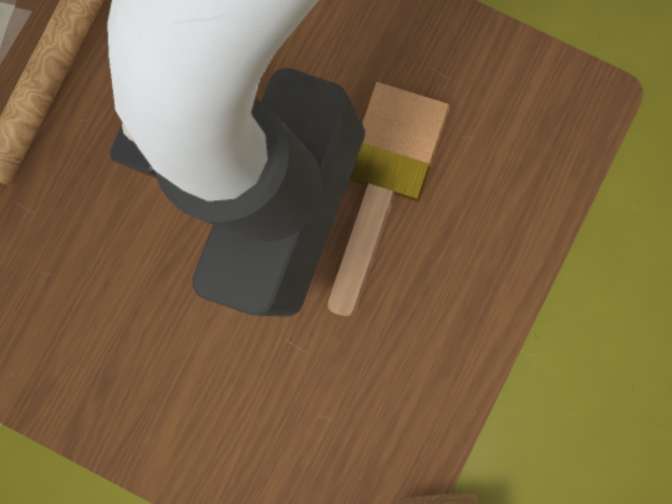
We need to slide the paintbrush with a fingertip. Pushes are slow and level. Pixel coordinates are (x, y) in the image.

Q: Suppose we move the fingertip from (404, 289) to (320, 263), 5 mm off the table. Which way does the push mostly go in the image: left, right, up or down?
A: left

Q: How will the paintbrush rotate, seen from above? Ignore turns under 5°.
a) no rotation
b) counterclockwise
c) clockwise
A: c
